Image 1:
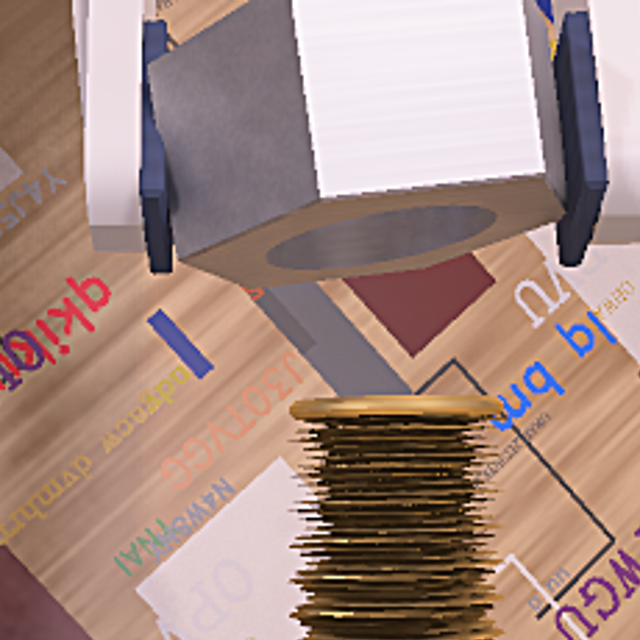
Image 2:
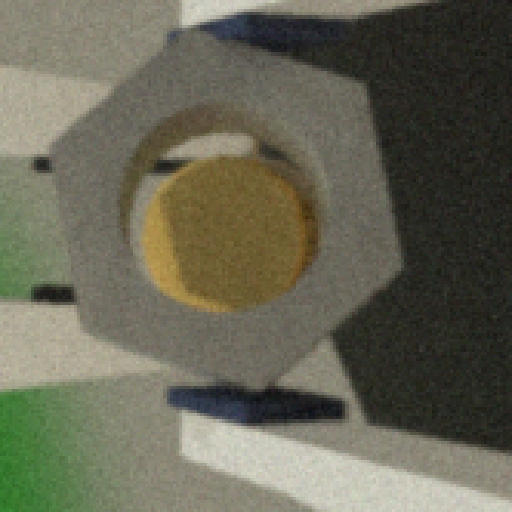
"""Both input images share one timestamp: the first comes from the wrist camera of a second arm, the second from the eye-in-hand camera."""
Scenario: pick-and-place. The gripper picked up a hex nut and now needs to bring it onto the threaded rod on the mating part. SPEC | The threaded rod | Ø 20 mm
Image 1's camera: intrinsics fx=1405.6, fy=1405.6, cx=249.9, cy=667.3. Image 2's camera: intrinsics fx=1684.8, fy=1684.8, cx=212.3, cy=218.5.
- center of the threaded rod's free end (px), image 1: (395, 399)
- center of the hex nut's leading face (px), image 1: (380, 239)
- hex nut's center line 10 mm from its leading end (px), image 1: (363, 126)
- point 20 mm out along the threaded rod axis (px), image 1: (395, 169)
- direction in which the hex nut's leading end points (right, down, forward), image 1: [0.15, 0.99, 0.08]
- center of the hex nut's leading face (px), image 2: (225, 228)
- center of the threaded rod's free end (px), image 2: (223, 238)
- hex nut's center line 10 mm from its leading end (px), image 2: (224, 215)
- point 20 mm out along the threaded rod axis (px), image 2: (210, 240)
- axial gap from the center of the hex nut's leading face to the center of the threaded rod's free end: 14.2 mm
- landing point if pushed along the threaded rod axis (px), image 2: (234, 227)
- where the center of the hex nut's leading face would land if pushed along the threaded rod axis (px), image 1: (380, 400)
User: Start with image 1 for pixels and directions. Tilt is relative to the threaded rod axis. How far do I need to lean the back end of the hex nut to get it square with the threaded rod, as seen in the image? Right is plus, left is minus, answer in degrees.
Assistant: 8.2°
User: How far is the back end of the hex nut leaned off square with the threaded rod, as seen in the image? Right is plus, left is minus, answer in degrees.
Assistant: -8.2°
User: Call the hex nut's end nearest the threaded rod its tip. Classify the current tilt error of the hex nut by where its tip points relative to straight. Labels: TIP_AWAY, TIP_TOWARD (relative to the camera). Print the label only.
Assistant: TIP_TOWARD
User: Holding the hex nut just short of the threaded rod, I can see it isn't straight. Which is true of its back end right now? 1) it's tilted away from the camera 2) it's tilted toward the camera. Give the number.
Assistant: 1
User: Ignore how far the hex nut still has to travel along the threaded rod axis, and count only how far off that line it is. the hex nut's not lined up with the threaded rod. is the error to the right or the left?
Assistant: to the left
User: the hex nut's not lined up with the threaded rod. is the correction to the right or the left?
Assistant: to the right
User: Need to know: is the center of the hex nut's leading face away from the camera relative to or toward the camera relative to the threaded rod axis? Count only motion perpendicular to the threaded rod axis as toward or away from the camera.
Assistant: away
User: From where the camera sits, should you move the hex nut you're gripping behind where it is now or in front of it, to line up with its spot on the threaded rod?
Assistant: In front
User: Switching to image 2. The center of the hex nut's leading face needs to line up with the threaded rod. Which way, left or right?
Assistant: left
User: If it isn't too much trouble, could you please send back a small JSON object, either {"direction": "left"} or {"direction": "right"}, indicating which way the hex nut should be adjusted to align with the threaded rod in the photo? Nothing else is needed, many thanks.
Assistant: {"direction": "left"}
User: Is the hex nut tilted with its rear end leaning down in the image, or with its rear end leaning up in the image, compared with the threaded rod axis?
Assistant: up
